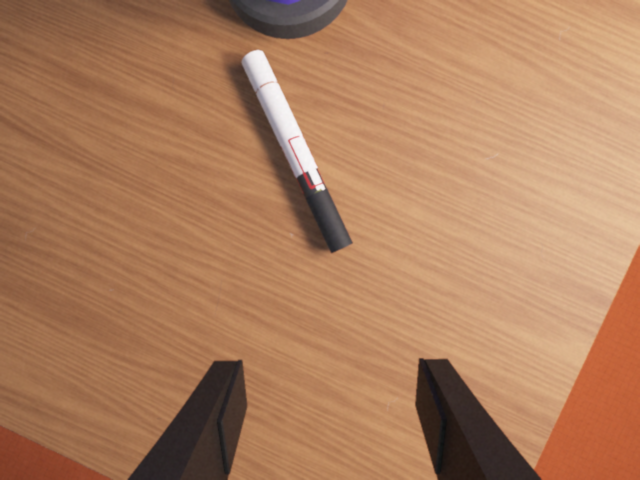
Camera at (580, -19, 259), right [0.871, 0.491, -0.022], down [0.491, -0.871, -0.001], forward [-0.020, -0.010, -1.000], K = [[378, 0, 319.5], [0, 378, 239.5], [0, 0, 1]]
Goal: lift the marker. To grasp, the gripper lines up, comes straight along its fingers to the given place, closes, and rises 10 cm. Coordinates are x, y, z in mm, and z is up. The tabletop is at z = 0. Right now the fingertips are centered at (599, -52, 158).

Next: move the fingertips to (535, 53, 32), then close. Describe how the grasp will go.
The fingers miss it, and close on air.

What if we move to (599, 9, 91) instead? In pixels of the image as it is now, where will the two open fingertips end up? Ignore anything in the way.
(345, 207) and (449, 205)
